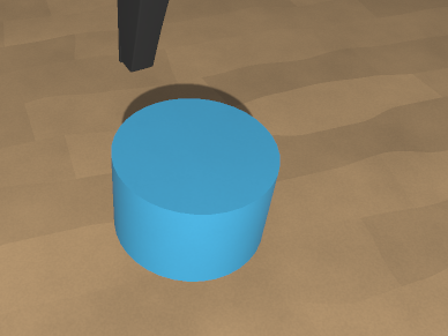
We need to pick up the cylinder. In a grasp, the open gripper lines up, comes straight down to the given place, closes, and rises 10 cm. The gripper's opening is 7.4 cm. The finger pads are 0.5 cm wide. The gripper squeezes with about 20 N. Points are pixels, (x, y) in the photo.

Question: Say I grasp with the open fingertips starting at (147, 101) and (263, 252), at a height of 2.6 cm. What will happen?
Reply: It's held firmly, and lifts cleanly.
